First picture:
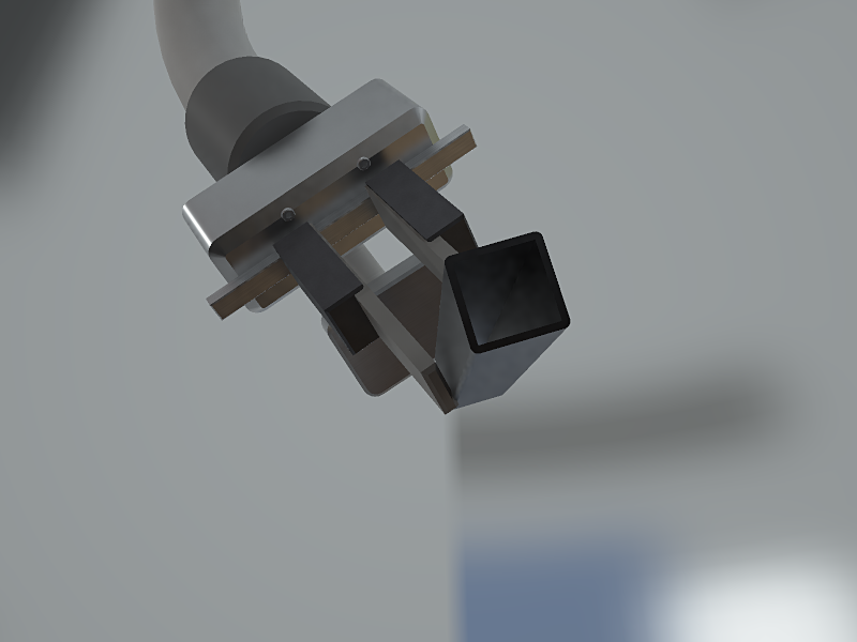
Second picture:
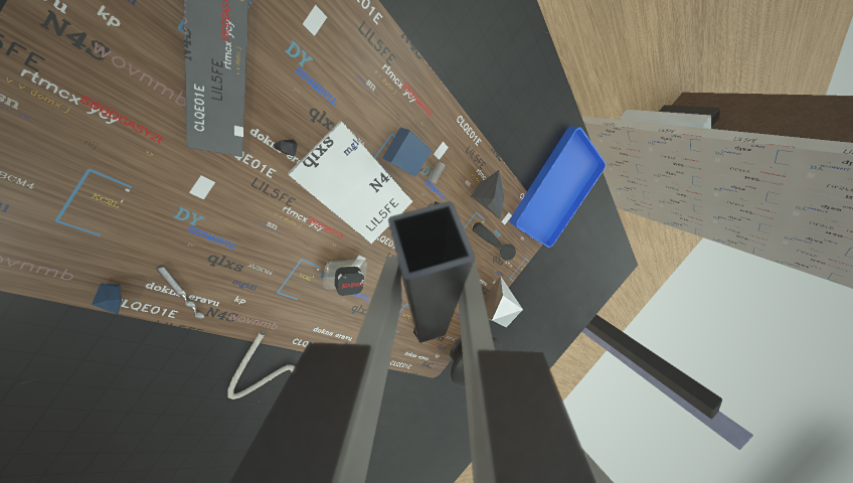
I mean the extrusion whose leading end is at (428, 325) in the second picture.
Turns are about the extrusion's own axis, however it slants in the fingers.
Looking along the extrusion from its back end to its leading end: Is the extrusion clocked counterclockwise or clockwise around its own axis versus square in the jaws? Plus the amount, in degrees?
counterclockwise, 19°
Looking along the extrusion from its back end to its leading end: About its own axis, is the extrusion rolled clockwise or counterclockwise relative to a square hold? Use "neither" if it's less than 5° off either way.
counterclockwise
